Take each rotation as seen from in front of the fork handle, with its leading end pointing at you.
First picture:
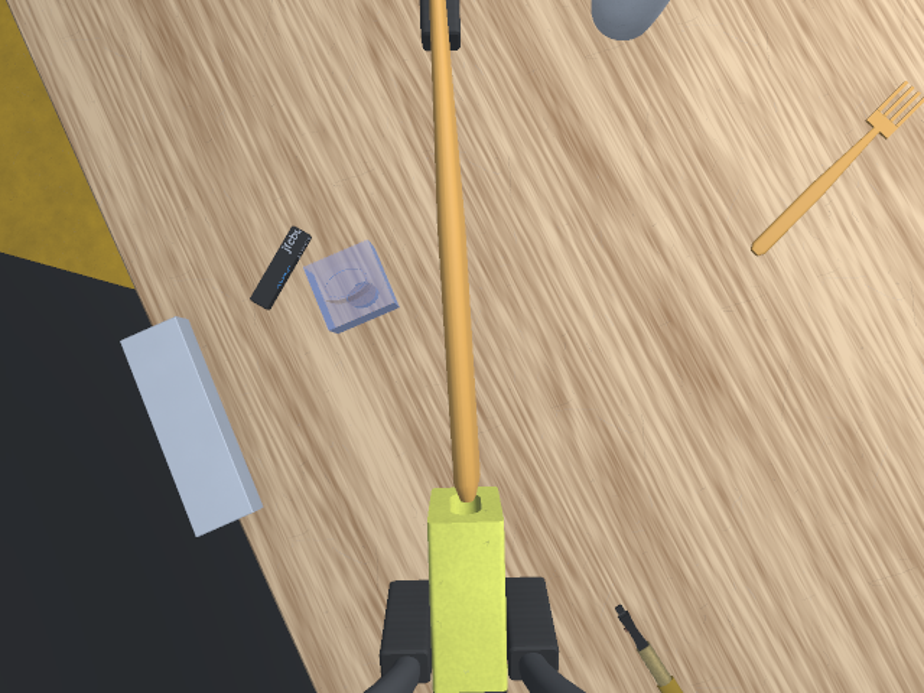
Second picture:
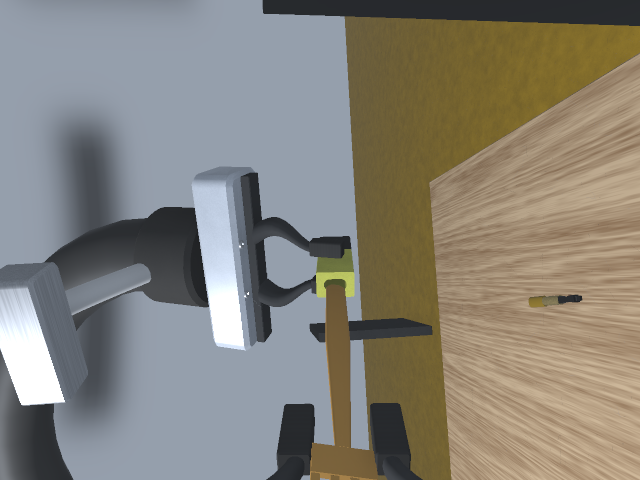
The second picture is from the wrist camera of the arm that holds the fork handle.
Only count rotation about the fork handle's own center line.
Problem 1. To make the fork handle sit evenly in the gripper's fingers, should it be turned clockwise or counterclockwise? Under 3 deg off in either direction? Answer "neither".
clockwise
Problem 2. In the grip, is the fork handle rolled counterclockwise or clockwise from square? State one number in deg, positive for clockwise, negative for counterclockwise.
-11
